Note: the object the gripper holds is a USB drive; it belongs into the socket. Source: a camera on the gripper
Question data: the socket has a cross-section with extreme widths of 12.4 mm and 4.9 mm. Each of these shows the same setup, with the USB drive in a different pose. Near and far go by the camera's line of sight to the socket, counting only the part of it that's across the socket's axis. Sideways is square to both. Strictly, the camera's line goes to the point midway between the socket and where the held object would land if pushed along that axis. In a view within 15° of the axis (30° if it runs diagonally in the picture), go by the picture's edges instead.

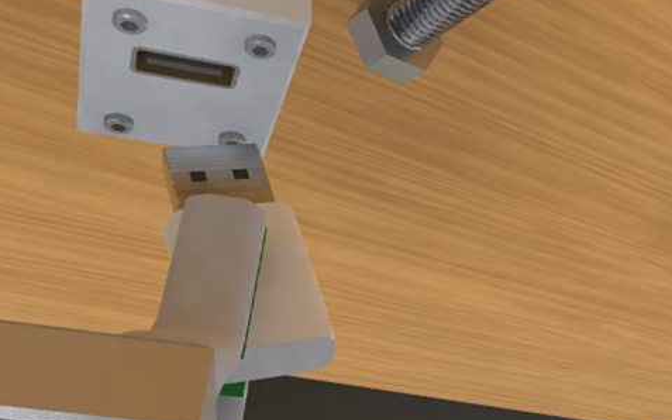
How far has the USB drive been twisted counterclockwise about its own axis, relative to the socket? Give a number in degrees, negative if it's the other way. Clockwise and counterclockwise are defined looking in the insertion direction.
4

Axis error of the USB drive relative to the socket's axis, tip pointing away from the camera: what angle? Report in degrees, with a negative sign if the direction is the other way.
16

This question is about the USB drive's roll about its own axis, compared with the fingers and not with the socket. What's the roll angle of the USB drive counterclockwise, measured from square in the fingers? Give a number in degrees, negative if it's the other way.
-4

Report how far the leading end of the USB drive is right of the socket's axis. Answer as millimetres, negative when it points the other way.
3.4
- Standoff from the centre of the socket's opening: 13.3 mm

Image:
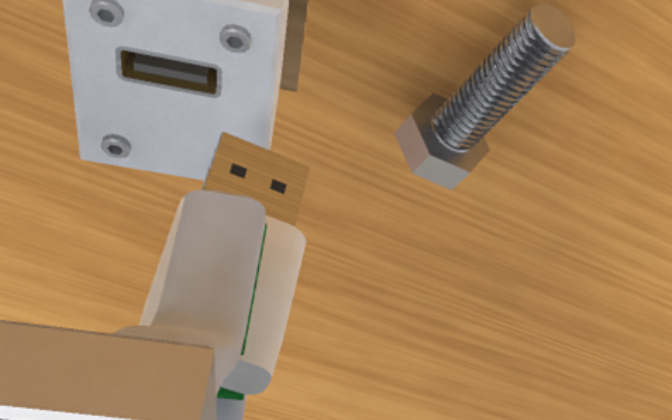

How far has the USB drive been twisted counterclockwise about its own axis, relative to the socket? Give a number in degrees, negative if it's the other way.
-13

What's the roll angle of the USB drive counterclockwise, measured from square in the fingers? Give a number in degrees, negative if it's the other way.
-15

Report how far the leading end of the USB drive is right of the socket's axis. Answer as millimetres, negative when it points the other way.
13.6
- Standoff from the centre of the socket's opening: 13.5 mm

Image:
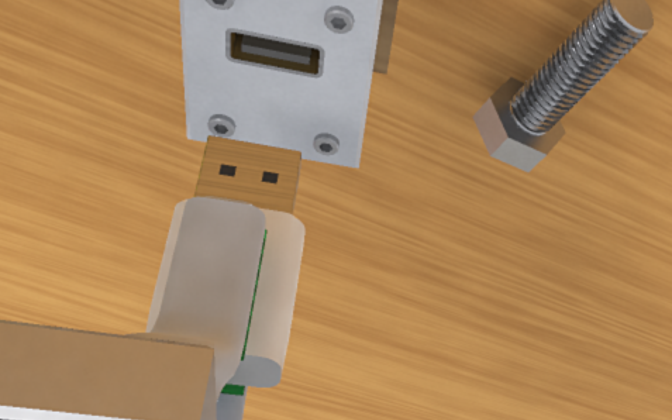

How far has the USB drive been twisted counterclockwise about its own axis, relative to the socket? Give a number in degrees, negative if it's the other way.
0

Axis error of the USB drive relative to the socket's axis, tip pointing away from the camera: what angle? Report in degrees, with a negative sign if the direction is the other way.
0

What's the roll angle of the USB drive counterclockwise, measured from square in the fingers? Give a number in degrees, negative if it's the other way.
0

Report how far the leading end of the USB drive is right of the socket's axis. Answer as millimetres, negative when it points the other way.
0.0
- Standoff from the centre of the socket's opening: 19.7 mm

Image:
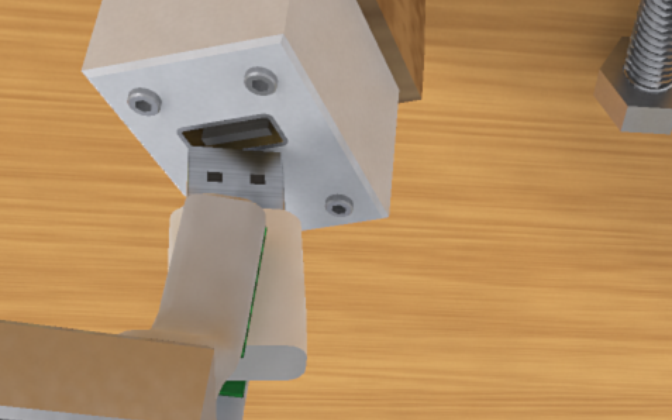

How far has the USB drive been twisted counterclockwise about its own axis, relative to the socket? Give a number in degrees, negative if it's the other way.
-28

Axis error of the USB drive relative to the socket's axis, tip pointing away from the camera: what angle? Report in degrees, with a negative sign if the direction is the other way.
7

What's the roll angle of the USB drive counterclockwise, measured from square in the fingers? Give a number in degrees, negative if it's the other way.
-1

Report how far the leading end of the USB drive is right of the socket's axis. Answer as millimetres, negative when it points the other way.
0.9
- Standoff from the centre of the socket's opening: 2.0 mm

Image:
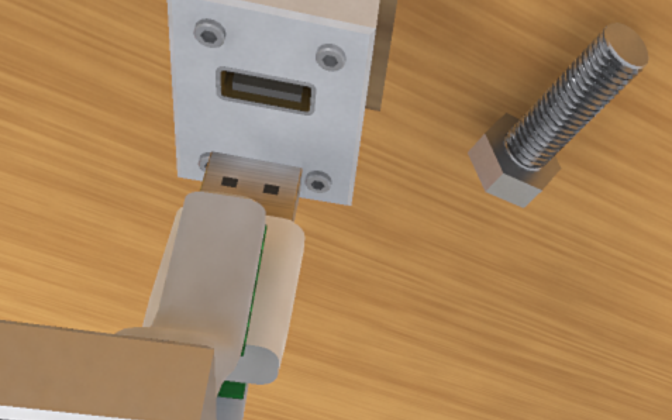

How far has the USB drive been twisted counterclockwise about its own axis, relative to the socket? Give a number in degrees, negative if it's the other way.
0

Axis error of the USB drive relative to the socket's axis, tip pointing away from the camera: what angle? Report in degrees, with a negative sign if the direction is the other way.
6

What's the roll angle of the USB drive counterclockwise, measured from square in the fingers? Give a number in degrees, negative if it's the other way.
0

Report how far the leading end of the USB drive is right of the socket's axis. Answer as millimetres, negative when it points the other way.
1.0
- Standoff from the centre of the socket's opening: 14.2 mm

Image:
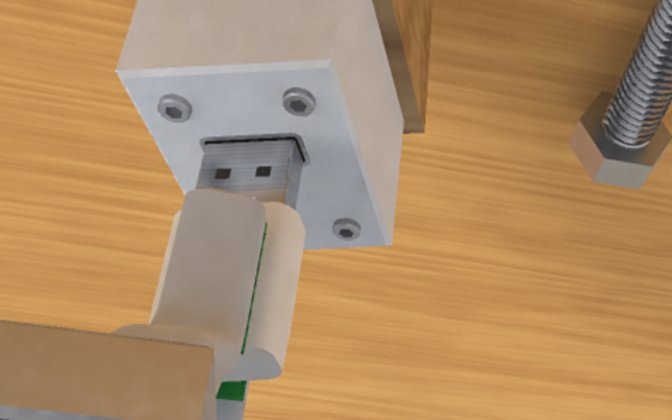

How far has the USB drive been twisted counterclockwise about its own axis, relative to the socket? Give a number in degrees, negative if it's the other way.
0

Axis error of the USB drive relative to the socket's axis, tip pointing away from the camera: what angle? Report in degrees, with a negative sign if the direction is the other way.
0

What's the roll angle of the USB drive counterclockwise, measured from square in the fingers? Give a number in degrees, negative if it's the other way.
19

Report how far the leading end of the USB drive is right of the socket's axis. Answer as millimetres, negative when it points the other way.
0.0
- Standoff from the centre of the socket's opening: 0.1 mm

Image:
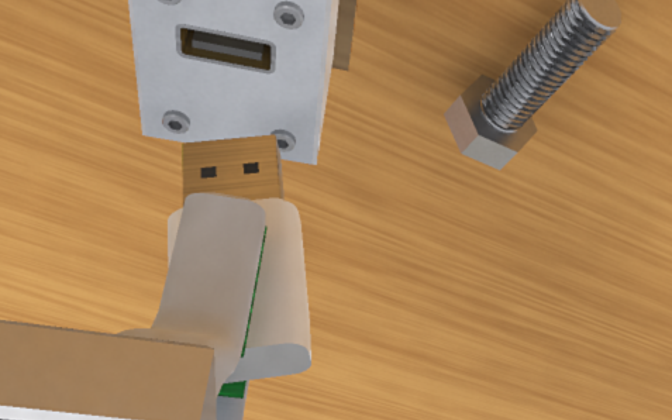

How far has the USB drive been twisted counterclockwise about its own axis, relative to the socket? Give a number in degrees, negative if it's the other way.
11

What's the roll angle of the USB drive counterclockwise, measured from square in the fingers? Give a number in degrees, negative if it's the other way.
11

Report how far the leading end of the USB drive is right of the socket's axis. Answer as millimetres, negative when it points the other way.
3.6
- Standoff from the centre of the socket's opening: 20.1 mm

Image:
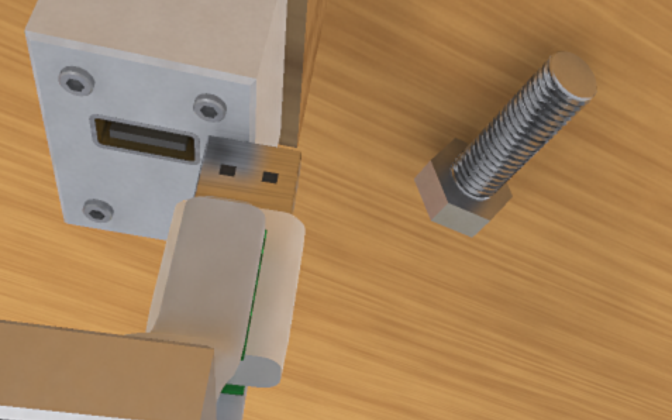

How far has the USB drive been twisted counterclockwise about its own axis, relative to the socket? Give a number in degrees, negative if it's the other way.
0

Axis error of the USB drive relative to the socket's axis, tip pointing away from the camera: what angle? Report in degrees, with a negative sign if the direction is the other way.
0

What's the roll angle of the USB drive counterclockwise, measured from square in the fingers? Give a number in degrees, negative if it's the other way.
0

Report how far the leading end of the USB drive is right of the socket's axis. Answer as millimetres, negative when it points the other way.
13.4
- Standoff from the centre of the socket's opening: 0.9 mm
